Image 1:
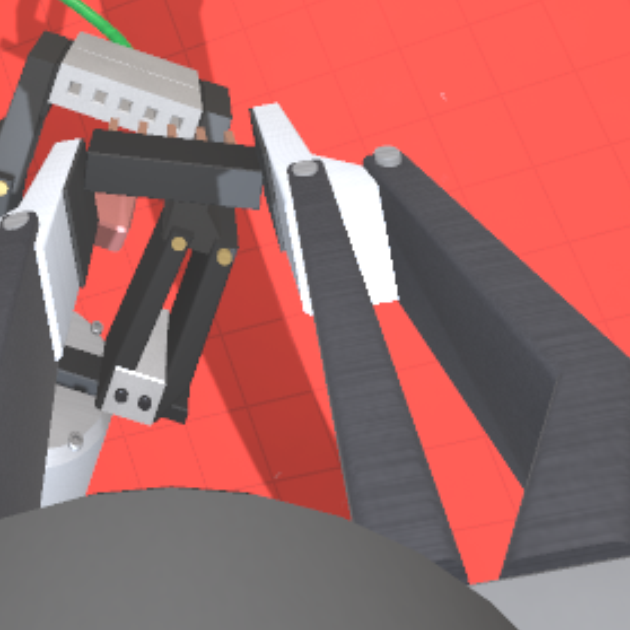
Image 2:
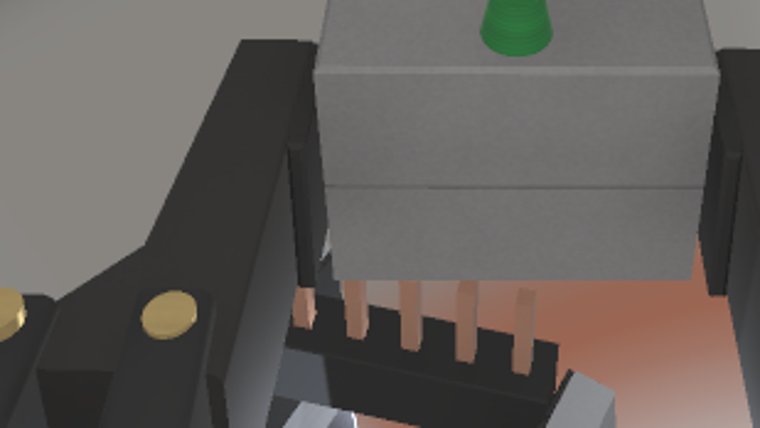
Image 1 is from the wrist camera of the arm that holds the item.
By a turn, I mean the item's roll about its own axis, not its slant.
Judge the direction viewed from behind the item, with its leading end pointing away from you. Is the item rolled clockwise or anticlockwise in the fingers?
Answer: clockwise
